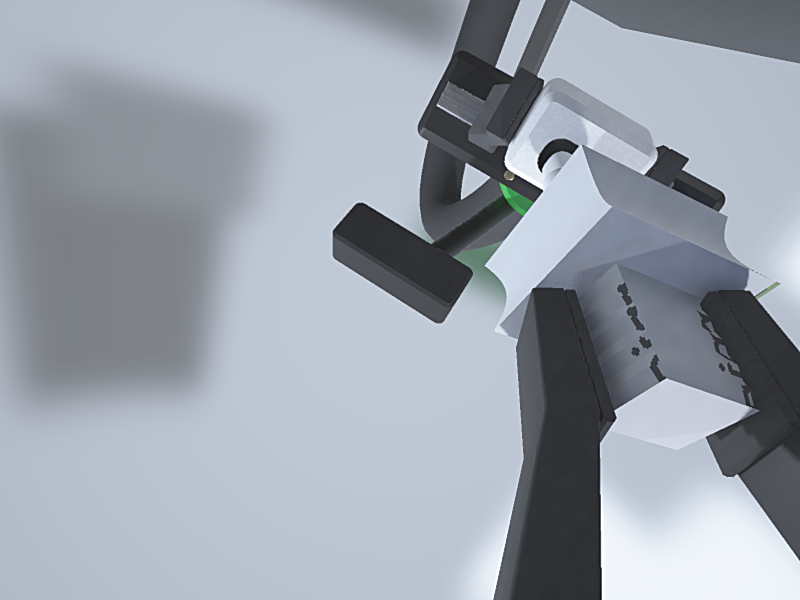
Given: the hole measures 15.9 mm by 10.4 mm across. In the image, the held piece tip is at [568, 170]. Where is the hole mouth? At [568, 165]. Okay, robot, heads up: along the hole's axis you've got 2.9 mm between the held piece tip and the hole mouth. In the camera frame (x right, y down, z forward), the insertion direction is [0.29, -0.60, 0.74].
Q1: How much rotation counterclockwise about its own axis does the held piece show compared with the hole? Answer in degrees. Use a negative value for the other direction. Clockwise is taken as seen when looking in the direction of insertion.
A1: -1
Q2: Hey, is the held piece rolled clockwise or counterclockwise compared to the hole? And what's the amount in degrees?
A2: Clockwise, 1 degree
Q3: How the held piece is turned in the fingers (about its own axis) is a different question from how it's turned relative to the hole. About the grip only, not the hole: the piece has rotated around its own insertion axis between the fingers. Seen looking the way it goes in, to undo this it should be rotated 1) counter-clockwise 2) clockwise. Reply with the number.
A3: 1
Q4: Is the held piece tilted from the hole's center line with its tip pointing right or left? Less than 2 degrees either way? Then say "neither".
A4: Left
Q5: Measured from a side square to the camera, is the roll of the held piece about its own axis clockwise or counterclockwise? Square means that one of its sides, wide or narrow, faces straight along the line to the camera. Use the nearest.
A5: Counterclockwise
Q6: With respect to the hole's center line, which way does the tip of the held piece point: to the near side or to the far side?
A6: Near side
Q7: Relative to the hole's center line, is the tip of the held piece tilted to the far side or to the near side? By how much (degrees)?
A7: Near side, 10 degrees
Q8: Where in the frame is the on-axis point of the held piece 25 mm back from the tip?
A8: [592, 228]
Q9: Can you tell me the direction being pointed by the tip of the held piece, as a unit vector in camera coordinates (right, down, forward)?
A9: [0.04, -0.72, 0.69]
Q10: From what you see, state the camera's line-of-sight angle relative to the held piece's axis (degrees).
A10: 34 degrees
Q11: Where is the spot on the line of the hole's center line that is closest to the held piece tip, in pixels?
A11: [568, 169]
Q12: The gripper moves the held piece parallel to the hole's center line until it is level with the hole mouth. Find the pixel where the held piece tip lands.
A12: [568, 166]
